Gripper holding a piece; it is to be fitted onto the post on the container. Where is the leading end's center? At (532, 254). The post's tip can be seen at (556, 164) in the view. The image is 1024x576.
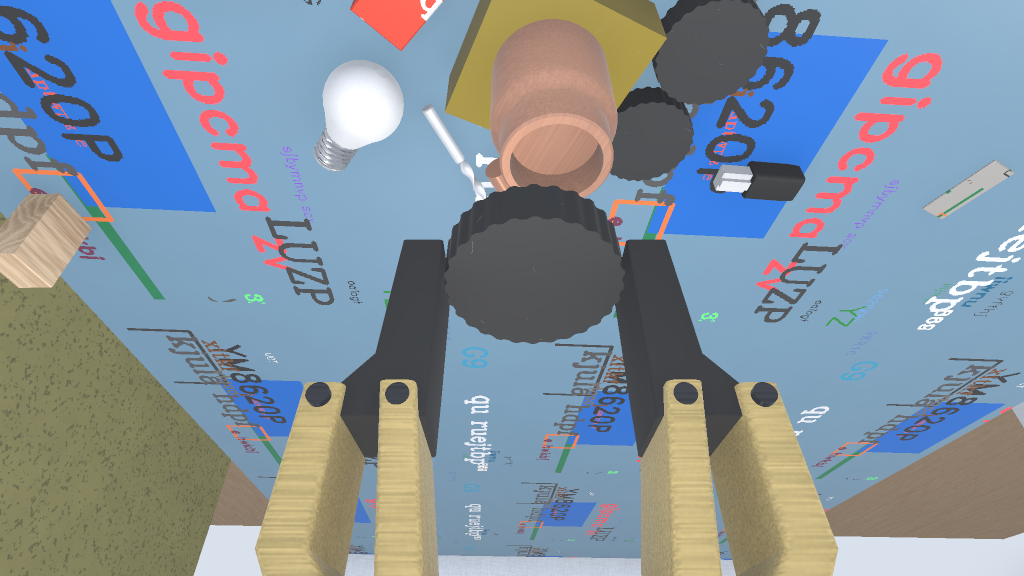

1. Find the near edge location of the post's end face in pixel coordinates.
(554, 116)
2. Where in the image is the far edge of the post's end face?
(557, 204)
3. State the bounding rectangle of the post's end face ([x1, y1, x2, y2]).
[501, 116, 611, 204]
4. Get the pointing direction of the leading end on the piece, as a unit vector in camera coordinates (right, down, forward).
[0.00, -0.72, 0.69]
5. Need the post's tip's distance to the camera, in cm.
18.2 cm
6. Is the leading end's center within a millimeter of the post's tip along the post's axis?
No
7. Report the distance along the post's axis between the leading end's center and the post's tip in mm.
47.0 mm
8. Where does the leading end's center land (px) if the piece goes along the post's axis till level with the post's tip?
(529, 144)
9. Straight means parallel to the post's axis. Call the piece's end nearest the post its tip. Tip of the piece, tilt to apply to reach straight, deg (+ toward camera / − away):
6°
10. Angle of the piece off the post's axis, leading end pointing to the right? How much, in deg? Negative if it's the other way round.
-1
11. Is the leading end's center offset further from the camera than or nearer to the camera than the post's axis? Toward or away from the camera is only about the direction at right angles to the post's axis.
Nearer
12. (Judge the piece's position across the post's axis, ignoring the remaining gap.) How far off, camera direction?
8.5 mm too close to the camera.
